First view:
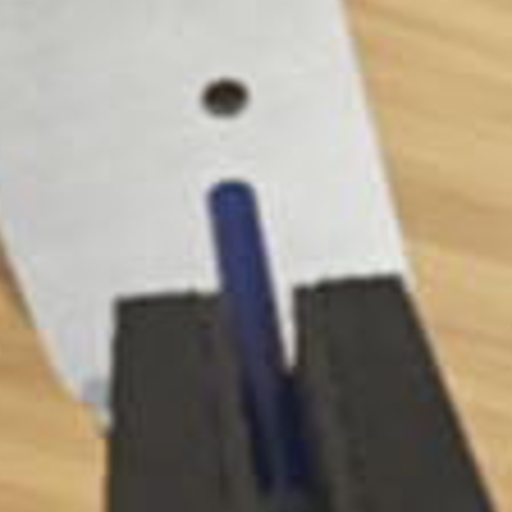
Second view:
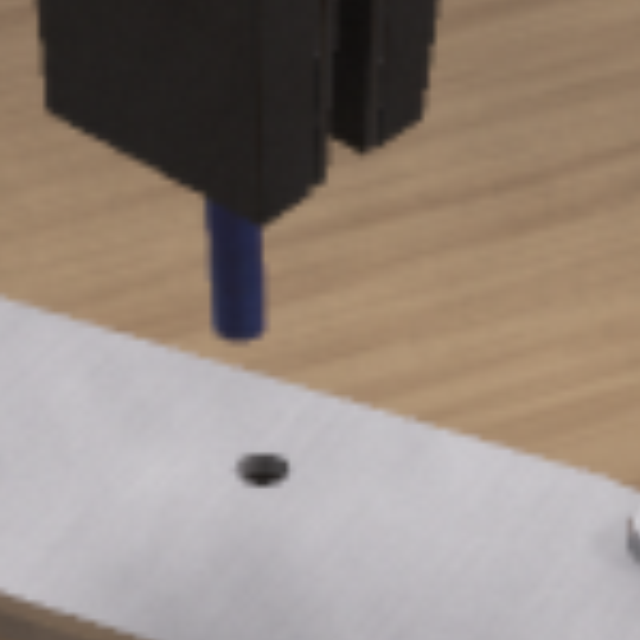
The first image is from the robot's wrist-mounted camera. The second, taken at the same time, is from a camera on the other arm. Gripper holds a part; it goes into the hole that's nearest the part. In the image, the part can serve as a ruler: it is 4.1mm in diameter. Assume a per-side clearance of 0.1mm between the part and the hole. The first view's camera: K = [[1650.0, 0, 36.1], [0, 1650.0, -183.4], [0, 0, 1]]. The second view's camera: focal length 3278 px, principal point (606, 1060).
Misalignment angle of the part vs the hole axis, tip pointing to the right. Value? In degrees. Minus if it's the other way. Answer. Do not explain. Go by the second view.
0.0
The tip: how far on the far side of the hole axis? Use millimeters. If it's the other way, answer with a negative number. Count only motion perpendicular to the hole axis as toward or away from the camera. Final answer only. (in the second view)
-0.3
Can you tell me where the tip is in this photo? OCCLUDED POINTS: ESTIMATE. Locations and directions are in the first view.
(231, 198)
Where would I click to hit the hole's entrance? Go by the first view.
(225, 98)
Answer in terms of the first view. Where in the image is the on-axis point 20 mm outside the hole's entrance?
(255, 264)
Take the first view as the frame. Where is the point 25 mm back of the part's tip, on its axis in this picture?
(276, 460)
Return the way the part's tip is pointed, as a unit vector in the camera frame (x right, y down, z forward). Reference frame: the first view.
[-0.01, -0.45, 0.90]
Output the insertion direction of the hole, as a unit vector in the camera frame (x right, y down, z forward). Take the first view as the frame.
[-0.01, -0.45, 0.90]
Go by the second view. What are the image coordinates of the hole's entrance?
(262, 469)
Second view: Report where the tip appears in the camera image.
(239, 326)
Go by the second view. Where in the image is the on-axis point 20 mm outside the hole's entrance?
(249, 245)
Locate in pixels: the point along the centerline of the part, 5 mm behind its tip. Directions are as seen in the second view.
(236, 268)
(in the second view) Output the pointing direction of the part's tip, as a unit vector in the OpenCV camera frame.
[-0.03, 0.69, 0.72]
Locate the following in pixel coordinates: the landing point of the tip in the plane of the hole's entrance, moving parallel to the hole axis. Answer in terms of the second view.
(248, 472)
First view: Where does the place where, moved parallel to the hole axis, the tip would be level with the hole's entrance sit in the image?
(213, 94)
